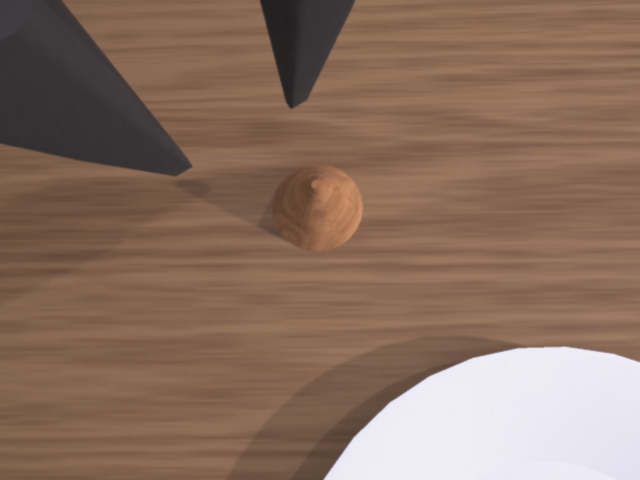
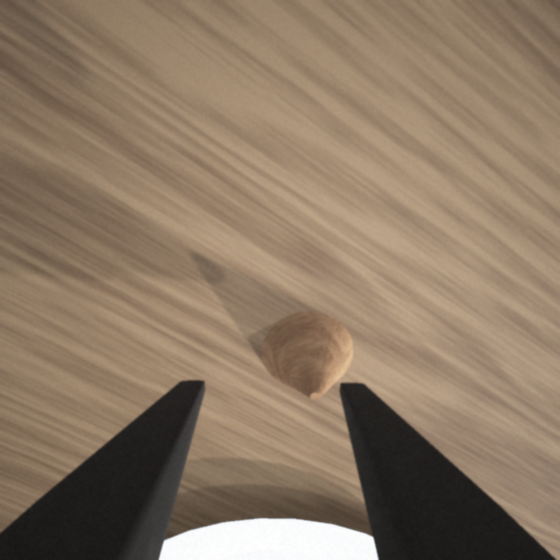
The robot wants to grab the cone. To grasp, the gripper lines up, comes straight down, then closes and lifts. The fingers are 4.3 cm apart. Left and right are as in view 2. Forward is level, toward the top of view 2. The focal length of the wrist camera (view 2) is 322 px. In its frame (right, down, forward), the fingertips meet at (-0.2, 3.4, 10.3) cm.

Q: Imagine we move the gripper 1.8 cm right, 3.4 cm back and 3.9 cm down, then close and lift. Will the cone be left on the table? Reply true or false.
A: true

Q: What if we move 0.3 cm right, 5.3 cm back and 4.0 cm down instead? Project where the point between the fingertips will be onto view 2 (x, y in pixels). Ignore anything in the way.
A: (280, 426)
